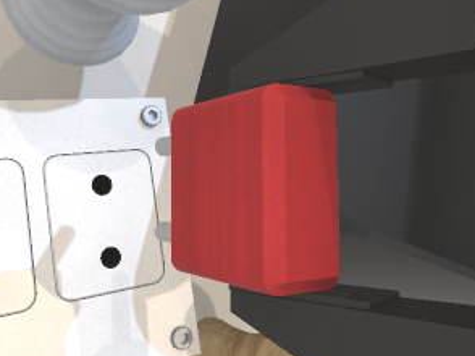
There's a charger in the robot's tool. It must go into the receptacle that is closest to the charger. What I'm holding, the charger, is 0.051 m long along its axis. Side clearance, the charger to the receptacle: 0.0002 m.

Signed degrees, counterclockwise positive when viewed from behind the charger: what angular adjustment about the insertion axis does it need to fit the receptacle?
+6
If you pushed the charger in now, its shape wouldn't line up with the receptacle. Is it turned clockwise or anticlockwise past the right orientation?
It's turned clockwise past it.
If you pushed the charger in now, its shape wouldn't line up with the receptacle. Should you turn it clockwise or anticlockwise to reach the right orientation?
Turn it anticlockwise.
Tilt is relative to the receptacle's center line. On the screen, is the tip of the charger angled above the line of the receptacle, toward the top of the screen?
Yes
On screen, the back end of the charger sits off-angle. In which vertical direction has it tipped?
Down
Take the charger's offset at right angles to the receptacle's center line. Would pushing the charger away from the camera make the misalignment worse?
Yes
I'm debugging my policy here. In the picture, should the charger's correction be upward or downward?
Downward
